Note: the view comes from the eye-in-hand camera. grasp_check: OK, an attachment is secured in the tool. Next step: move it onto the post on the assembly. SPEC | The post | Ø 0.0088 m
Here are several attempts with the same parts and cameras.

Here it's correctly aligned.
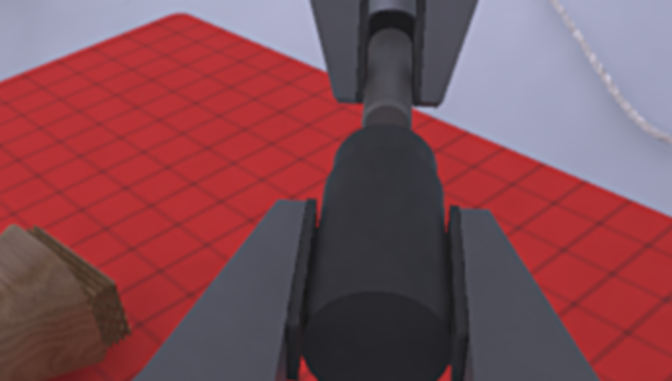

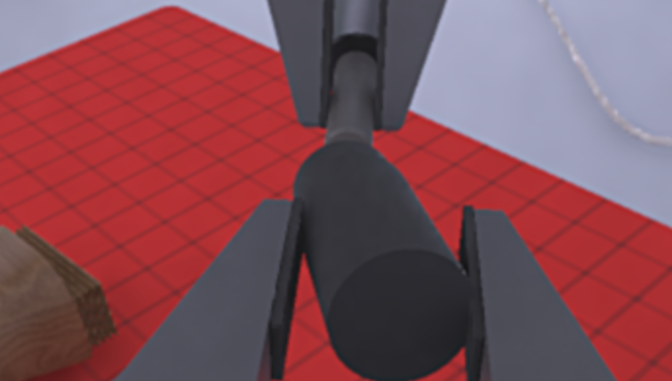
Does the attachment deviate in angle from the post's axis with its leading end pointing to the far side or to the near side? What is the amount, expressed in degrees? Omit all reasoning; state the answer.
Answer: far side, 14°
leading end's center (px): x=344, y=188
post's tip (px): x=347, y=150
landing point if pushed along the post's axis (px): x=350, y=127

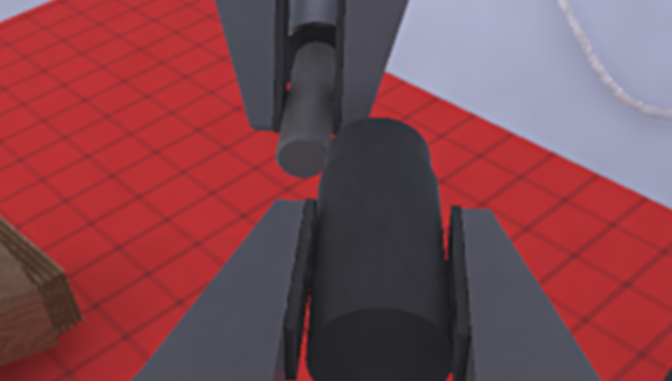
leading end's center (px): x=378, y=159
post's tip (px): x=302, y=159
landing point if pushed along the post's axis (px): x=378, y=147

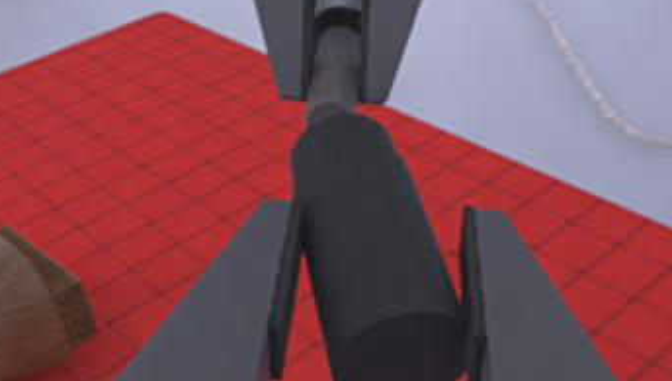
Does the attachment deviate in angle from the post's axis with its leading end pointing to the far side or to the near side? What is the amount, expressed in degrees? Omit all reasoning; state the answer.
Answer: near side, 6°
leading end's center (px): x=341, y=155
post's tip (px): x=329, y=122
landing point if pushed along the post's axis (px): x=347, y=112

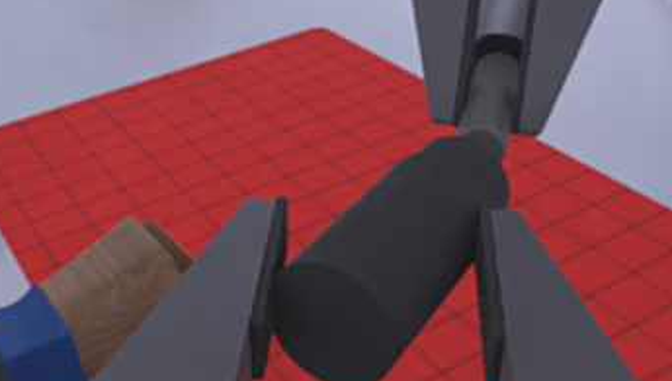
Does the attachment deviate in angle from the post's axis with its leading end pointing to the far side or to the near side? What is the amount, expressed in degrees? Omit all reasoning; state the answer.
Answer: 0°
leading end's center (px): x=461, y=183
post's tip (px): x=480, y=150
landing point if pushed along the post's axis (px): x=469, y=150

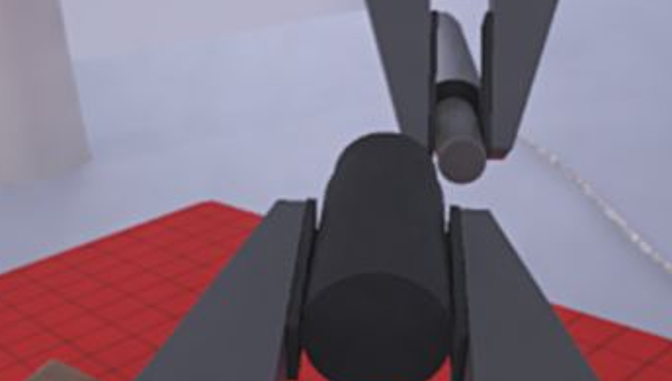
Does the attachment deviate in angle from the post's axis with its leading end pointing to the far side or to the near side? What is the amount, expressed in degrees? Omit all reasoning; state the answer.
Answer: near side, 10°
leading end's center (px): x=385, y=178
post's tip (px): x=462, y=161
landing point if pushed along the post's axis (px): x=387, y=152
